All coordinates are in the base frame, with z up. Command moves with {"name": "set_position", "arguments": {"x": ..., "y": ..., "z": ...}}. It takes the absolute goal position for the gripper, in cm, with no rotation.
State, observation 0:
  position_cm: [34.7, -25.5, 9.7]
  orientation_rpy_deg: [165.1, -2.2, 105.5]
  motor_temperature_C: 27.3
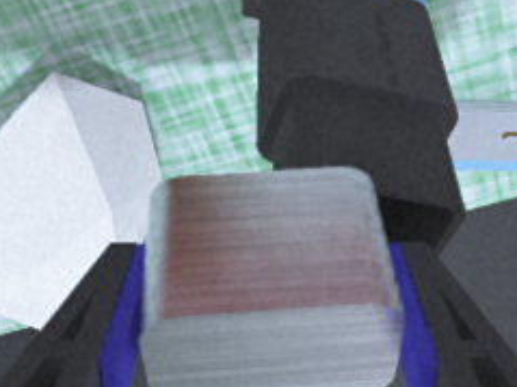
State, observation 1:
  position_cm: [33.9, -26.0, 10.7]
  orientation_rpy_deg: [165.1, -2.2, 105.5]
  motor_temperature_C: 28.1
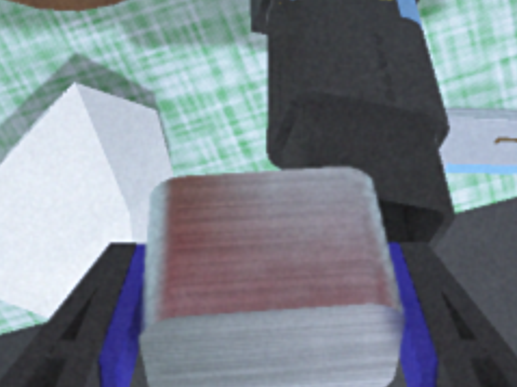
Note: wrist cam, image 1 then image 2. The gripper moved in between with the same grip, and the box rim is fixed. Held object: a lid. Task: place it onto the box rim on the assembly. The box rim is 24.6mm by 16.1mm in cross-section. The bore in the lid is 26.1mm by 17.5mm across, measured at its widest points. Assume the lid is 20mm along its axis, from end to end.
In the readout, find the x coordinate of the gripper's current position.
33.9 cm
